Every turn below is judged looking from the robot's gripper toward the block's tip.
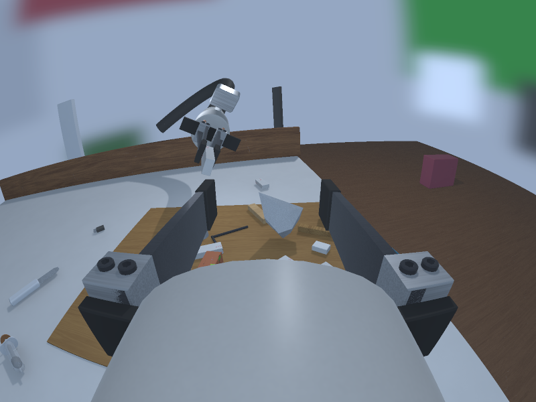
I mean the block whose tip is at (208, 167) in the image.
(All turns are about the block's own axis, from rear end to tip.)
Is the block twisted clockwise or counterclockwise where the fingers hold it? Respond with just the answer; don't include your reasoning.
clockwise
